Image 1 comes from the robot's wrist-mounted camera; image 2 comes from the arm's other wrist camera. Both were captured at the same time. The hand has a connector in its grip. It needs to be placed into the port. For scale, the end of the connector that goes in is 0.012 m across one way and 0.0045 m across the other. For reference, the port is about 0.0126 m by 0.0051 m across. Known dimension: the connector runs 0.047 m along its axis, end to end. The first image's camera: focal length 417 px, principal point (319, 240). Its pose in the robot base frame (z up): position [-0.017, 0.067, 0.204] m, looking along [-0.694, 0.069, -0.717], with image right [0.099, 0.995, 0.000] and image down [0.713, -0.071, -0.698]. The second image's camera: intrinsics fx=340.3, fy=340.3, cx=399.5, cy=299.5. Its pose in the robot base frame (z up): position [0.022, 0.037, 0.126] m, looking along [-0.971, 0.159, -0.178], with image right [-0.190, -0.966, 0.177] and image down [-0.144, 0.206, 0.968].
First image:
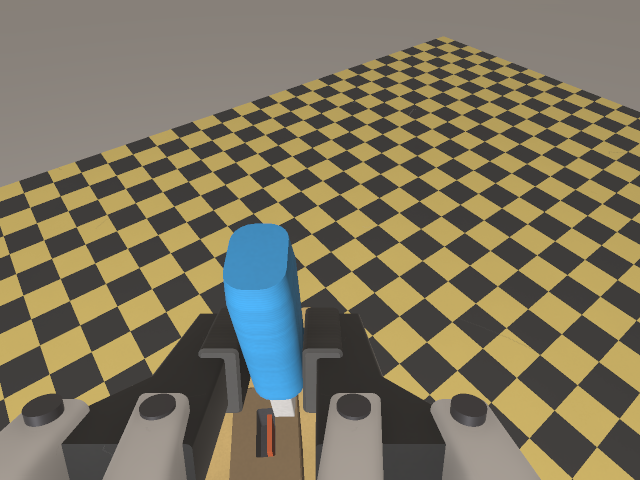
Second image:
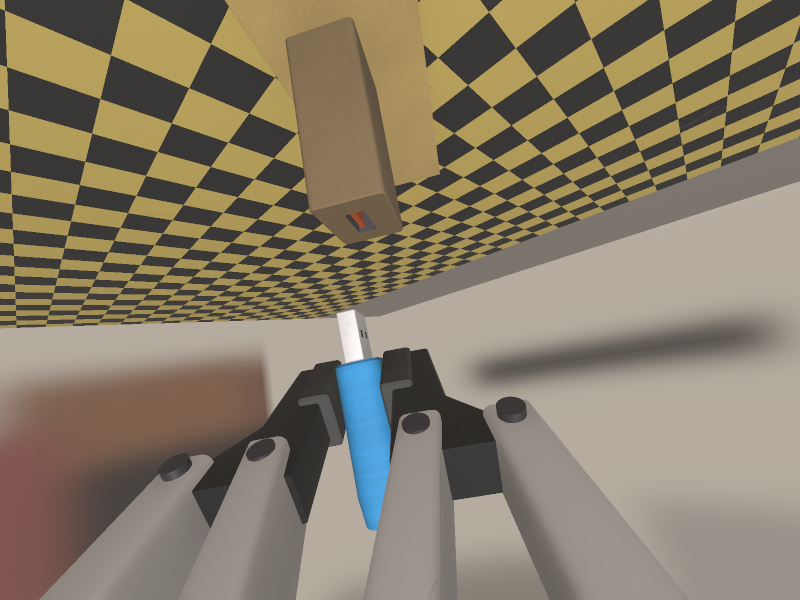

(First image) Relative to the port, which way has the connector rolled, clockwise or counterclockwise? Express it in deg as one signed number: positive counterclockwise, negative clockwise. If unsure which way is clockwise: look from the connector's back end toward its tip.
-5

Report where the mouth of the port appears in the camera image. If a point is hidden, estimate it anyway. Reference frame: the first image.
(265, 431)

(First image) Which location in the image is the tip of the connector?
(286, 390)

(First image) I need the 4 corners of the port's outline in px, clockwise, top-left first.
(256, 409), (275, 407), (275, 456), (255, 457)

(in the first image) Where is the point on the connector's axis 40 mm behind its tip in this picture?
(263, 282)

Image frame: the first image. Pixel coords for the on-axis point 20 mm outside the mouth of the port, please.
(257, 400)

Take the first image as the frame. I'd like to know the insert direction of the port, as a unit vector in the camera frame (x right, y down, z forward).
[0.00, 0.70, 0.72]

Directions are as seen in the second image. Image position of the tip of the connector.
(351, 314)

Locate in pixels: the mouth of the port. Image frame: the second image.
(361, 222)

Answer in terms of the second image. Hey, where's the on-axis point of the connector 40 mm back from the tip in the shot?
(383, 482)

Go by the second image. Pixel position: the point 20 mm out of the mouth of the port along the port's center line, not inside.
(374, 297)

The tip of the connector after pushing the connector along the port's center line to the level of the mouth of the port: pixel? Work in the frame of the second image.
(337, 229)

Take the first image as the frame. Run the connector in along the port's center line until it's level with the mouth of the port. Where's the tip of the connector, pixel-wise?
(291, 428)

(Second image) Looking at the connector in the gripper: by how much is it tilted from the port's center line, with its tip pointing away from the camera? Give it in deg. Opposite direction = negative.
1
